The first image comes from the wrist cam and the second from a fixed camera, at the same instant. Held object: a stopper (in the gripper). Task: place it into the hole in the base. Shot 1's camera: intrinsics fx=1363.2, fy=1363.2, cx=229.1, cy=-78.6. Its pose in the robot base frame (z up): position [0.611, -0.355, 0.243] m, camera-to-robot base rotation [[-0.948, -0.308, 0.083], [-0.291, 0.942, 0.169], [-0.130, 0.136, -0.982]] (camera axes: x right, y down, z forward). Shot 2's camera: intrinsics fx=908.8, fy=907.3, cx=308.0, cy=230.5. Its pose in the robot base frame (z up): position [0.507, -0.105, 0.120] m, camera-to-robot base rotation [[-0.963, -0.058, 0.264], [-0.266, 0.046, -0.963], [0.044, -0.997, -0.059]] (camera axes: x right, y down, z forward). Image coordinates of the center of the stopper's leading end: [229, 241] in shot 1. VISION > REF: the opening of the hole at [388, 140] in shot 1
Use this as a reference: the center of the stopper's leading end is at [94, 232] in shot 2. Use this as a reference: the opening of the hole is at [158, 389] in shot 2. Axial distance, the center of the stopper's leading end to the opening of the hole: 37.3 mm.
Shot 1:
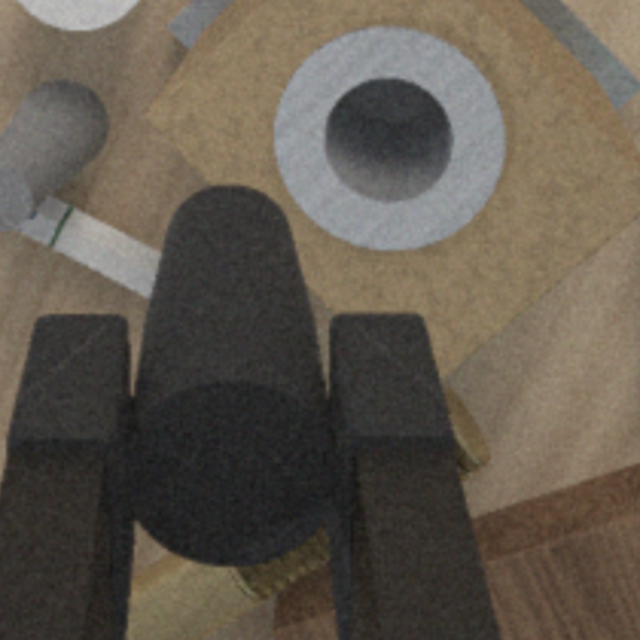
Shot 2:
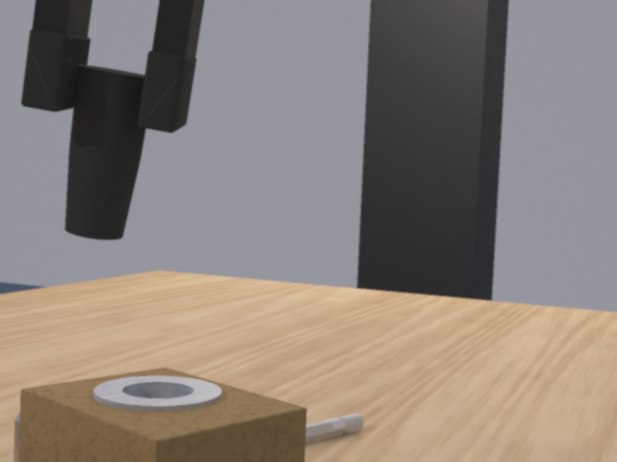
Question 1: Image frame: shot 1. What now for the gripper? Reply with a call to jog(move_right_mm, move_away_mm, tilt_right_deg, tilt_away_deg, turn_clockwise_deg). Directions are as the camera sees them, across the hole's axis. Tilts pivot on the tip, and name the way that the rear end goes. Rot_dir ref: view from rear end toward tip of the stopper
jog(15.9, -3.6, -9, -6, 0)
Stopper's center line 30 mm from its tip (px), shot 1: [230, 413]
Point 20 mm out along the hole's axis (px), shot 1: [385, 190]
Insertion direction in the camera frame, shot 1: [0.13, -0.14, 0.98]
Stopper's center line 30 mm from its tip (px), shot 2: [111, 107]
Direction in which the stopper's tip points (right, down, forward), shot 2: [-0.18, 0.97, 0.18]
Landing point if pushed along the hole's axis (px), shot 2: [89, 387]
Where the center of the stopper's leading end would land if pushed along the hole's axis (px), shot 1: [265, 139]

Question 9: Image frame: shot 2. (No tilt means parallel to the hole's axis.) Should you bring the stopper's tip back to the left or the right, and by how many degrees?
The right, 6°

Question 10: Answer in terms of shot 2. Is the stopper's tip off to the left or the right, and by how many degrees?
The left, 6°
